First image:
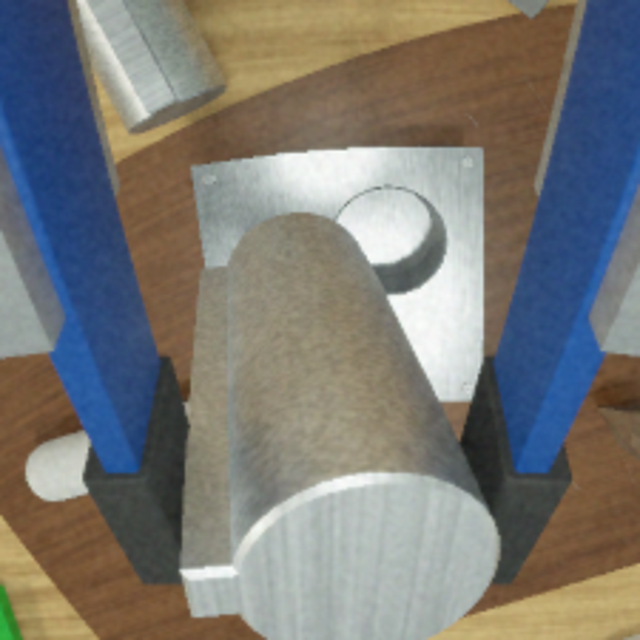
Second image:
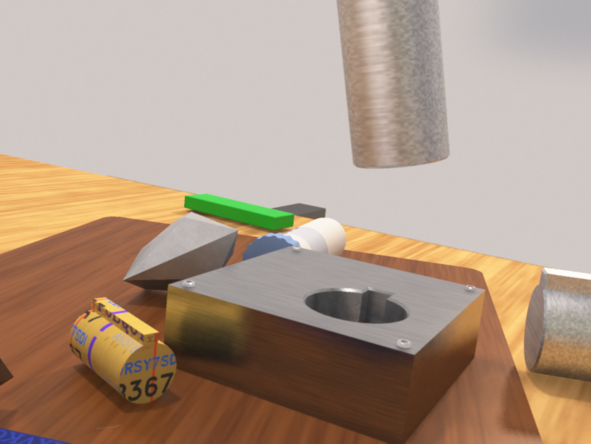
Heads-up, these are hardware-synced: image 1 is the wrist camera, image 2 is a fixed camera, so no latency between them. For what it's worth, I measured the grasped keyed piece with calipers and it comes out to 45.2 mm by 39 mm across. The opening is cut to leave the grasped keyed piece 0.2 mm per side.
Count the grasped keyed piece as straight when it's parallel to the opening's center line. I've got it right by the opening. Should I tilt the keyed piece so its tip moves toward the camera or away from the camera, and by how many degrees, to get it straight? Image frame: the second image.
Tip toward the camera, 2.3°

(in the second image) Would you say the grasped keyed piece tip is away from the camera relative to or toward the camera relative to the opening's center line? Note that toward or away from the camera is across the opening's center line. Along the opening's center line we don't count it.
away

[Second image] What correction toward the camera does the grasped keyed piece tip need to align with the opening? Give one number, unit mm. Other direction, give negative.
28.2

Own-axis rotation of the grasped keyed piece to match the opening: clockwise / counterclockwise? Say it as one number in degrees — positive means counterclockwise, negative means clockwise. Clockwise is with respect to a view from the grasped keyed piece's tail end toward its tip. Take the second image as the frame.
4.5

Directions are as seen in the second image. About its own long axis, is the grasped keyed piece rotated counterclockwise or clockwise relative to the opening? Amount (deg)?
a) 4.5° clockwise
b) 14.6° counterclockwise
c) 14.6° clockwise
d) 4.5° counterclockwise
a
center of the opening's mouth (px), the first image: (389, 241)
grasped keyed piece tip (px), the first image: (297, 277)
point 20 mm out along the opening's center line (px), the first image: (394, 250)
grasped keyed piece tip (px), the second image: (401, 161)
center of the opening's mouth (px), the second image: (356, 304)
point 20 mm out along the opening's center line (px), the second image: (362, 253)
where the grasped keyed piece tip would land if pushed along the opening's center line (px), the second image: (383, 288)
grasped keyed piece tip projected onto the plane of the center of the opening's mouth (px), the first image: (303, 247)
